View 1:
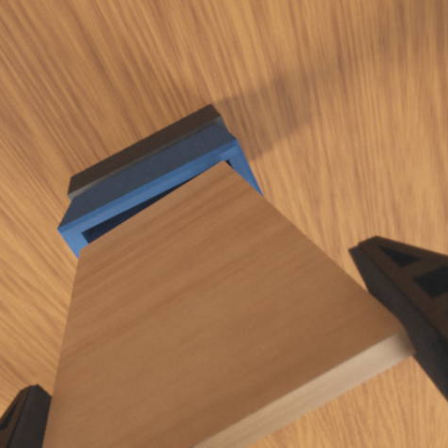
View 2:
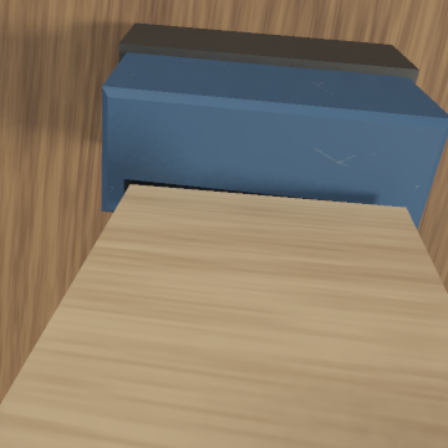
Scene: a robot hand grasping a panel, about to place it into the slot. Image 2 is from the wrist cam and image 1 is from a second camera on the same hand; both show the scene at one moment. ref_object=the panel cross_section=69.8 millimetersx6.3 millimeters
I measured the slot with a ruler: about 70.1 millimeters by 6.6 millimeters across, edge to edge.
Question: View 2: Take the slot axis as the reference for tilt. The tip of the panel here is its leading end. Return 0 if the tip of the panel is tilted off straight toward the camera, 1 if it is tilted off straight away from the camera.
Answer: 1
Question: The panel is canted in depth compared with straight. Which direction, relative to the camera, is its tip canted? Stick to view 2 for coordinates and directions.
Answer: Away from the camera
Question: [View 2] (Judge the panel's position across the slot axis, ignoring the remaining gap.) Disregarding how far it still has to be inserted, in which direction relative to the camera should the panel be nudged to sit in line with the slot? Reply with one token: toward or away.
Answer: away
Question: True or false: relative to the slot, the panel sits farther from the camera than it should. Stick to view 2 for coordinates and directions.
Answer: False
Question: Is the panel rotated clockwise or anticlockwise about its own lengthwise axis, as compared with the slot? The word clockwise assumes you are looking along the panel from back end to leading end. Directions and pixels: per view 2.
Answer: anticlockwise
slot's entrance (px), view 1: [156, 203]
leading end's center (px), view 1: [154, 211]
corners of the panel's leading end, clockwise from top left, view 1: [80, 249], [223, 159], [230, 172], [88, 259]
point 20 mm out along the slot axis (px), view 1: [157, 227]
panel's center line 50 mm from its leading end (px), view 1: [175, 293]
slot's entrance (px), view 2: [253, 203]
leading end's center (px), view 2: [261, 205]
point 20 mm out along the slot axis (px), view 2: [257, 248]
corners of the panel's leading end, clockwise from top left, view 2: [130, 184], [405, 207], [401, 229], [131, 204]
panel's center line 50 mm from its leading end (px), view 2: [253, 348]
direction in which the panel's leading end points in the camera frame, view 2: [0.18, -0.38, 0.91]
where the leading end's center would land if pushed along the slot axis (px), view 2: [260, 199]
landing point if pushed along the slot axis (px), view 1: [154, 207]
